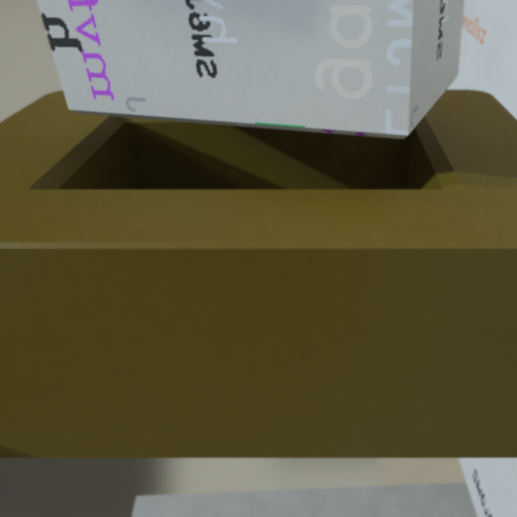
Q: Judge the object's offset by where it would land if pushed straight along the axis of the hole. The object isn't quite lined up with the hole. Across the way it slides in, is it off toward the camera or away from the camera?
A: away

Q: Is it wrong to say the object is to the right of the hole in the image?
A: No

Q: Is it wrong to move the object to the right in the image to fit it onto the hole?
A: Yes

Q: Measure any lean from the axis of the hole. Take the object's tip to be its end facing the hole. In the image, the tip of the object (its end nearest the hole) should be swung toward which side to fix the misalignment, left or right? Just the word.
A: left

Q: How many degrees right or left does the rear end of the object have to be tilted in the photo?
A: 3° right.
